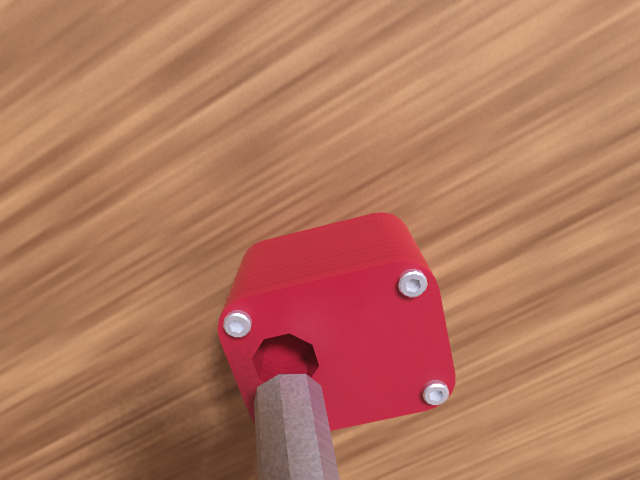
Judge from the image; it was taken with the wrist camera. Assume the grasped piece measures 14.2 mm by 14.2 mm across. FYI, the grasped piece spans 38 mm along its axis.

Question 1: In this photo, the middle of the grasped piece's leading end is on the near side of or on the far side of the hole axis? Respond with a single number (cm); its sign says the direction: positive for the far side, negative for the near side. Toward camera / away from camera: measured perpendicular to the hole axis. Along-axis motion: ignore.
0.40

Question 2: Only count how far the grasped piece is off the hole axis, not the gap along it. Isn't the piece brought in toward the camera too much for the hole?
No

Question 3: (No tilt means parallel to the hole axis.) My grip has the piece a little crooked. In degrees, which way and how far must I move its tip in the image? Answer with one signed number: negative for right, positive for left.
-10.6°

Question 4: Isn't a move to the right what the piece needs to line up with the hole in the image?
No

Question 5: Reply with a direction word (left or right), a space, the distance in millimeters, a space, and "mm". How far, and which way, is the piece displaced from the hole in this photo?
right 1.1 mm

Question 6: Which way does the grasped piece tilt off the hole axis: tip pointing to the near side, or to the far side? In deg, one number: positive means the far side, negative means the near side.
-14.3
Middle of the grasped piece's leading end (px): (287, 393)
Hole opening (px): (285, 362)
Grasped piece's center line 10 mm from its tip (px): (292, 435)
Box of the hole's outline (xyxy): [252, 334, 318, 388]
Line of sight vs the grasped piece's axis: 54.7 deg
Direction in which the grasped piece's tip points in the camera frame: [-0.16, -0.58, 0.80]
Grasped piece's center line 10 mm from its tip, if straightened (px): (284, 426)
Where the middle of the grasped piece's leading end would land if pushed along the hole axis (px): (289, 377)
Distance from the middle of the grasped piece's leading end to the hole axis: 0.42 cm
